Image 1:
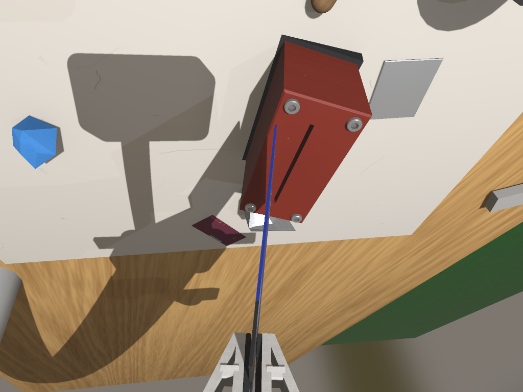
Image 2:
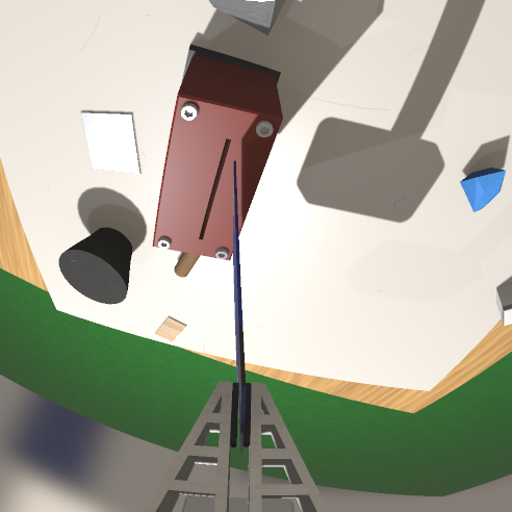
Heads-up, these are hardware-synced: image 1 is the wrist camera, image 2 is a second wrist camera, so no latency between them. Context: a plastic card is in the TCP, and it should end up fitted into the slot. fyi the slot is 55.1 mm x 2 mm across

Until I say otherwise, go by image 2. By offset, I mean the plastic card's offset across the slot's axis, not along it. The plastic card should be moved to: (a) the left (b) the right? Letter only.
a
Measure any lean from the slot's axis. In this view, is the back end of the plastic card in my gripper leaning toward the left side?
No
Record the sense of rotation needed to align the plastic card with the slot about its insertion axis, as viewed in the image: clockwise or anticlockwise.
clockwise
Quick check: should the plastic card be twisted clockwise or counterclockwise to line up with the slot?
clockwise
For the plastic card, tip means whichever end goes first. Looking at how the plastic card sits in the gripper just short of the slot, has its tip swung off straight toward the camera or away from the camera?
Its tip has swung 3° away from the camera.
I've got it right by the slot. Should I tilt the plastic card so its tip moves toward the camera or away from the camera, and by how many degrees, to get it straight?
Tip toward the camera, 3°
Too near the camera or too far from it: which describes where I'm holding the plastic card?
Too far from it.
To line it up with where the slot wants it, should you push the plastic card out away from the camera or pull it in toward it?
Pull in
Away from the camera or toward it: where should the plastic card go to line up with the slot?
Toward it
